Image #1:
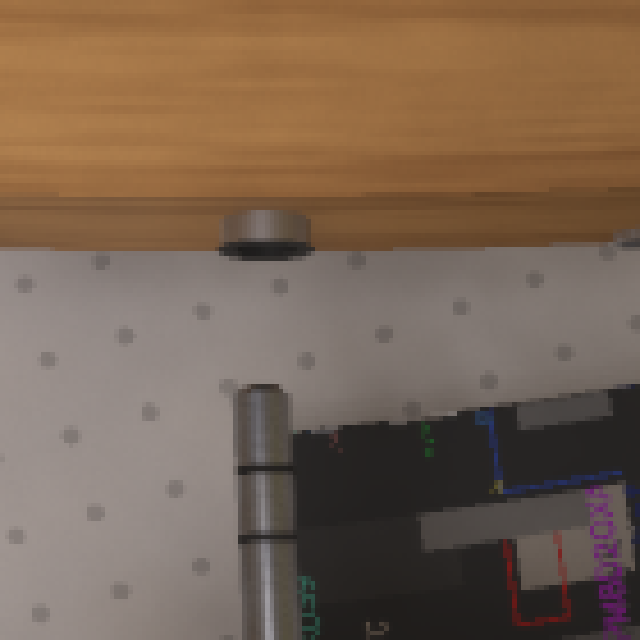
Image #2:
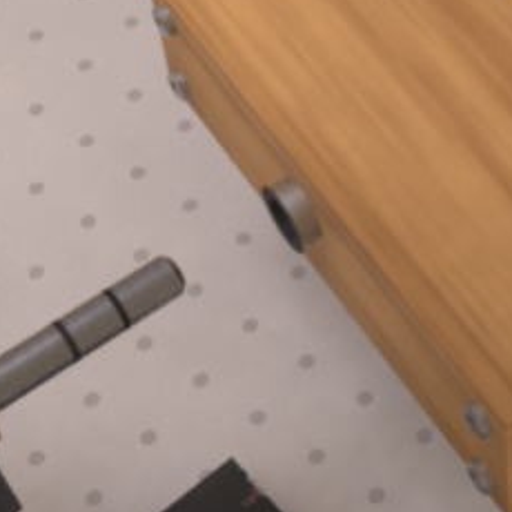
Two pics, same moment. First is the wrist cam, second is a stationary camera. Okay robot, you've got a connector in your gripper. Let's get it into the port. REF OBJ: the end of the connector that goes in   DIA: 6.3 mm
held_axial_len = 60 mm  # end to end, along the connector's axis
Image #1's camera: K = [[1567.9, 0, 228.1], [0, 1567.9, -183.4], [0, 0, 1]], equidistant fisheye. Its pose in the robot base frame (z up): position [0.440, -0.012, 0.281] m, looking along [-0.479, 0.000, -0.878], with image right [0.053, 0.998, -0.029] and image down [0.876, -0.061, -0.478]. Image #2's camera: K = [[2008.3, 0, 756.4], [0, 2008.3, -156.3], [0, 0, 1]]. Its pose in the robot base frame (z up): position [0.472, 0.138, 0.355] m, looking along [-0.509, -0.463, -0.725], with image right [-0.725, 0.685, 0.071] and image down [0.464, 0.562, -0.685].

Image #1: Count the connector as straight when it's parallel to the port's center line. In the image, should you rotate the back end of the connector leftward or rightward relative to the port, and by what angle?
Leftward, 3°
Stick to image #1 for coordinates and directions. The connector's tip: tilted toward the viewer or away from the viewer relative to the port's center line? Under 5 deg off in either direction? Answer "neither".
neither
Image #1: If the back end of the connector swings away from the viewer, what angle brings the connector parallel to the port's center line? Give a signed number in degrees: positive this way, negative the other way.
1
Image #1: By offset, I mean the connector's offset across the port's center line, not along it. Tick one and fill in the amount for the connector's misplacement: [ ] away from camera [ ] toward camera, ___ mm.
Toward camera, 1 mm
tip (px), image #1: (259, 387)
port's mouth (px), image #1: (266, 250)
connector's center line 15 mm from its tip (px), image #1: (266, 520)
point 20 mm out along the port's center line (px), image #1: (266, 423)
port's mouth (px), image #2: (282, 219)
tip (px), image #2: (176, 270)
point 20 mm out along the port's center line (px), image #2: (155, 295)
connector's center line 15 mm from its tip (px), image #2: (79, 333)
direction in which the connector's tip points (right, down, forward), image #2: [0.73, -0.45, 0.52]
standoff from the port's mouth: 16 mm
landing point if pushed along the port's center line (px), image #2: (278, 210)
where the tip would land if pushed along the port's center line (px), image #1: (259, 247)
